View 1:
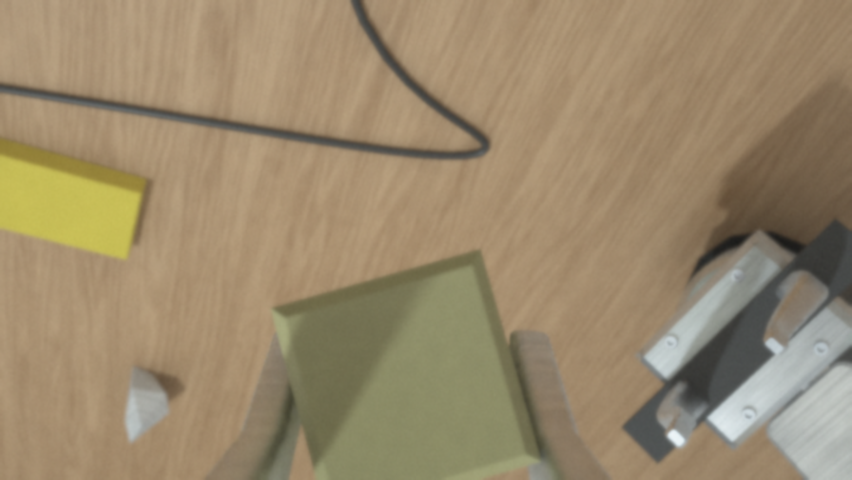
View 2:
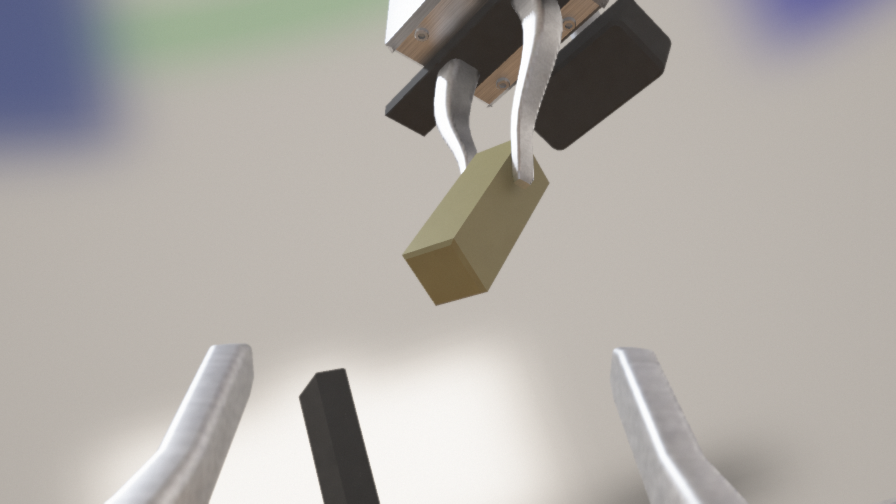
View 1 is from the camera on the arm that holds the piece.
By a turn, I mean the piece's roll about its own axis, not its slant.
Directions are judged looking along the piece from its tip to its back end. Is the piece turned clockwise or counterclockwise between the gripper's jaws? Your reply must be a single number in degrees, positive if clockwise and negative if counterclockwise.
16
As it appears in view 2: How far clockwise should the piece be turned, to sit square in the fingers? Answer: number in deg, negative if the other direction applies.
-16
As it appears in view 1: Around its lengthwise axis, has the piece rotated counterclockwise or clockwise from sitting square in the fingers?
Counterclockwise
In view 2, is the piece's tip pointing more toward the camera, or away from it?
Toward
